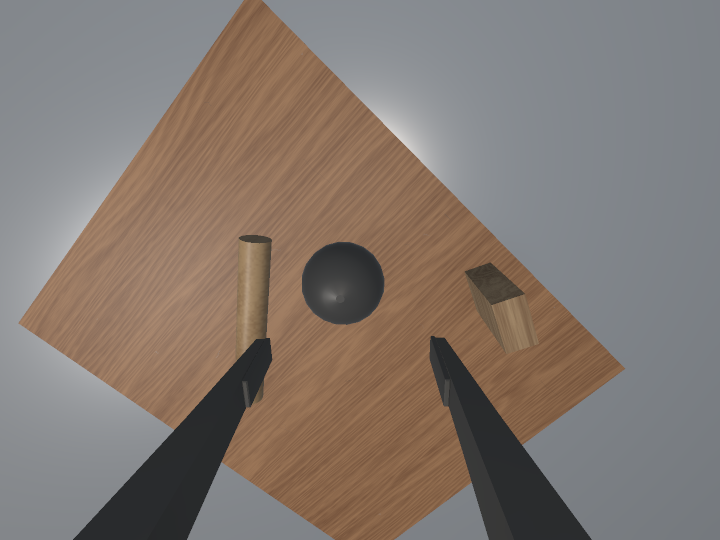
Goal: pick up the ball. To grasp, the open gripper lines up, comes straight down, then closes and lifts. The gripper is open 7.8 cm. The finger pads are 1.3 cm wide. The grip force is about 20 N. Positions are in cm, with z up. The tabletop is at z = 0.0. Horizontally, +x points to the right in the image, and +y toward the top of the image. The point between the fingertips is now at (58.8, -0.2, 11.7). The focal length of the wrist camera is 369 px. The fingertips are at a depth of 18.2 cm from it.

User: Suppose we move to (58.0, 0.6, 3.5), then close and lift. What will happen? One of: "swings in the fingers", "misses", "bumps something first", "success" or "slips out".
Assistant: success

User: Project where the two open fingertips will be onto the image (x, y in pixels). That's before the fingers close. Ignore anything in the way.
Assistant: (288, 278) and (400, 277)
